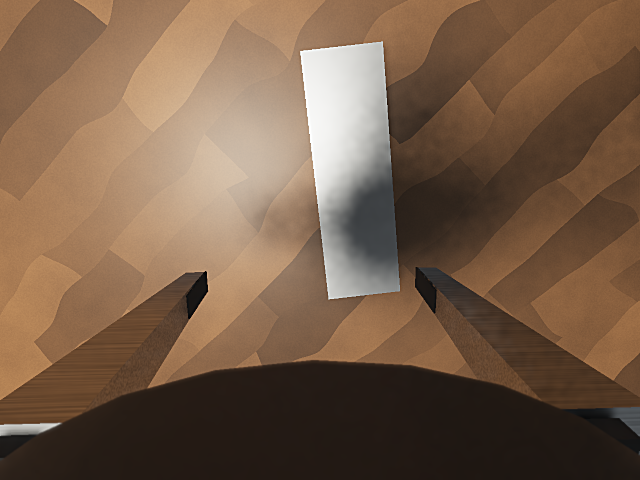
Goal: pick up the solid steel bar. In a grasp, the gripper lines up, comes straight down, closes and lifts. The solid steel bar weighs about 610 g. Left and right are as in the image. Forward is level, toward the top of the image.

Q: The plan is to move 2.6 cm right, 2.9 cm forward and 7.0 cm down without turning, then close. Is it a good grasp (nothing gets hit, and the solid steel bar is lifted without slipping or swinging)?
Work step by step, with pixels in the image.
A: Open fingertips: (286, 183) and (434, 180)
Their height above the table: 2.0 cm
Way in: clear.
Between the pads: nothing. They close 0.6 cm short of it.
Answer: No.
